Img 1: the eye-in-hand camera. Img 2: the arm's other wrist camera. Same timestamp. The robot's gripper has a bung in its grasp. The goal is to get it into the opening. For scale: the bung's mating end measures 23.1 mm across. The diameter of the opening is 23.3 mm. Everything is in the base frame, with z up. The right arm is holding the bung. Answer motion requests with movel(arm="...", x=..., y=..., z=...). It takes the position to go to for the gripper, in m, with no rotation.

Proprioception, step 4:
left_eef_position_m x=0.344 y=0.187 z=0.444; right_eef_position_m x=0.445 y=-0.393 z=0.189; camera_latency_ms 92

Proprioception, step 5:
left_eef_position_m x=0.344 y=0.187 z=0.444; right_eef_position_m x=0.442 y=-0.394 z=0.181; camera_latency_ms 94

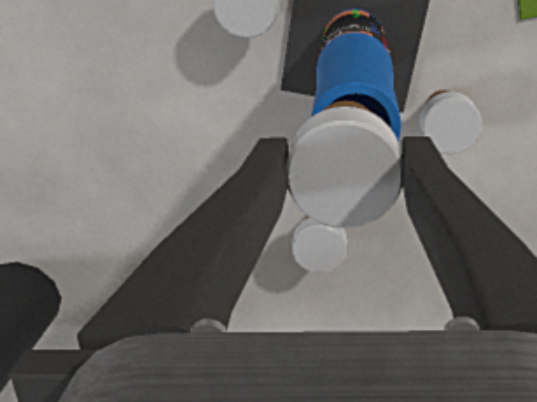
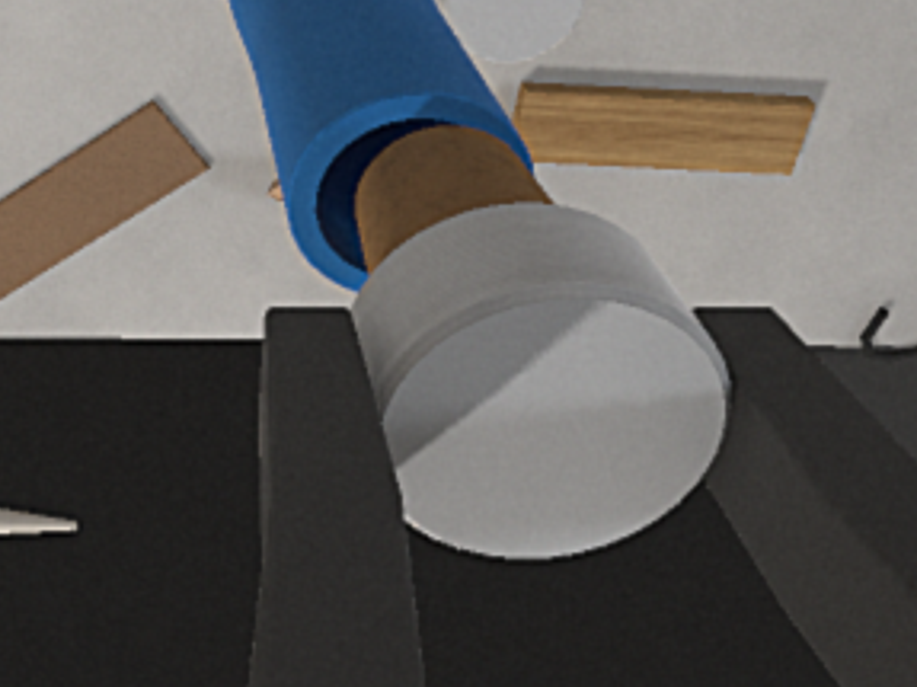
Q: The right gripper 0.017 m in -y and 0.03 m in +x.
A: movel(arm="right", x=0.472, y=-0.411, z=0.181)

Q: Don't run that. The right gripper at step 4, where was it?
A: x=0.445 y=-0.393 z=0.189
